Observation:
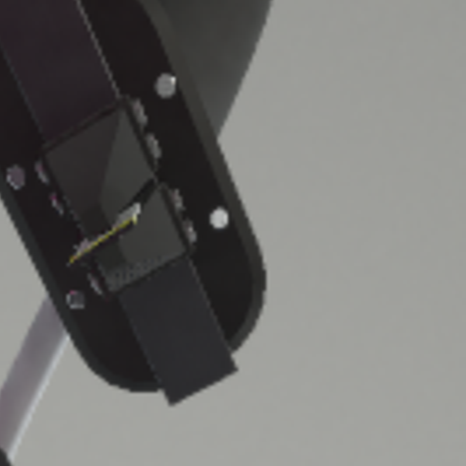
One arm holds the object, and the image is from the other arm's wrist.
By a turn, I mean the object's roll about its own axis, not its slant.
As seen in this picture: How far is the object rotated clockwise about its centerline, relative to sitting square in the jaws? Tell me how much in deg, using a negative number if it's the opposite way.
-4
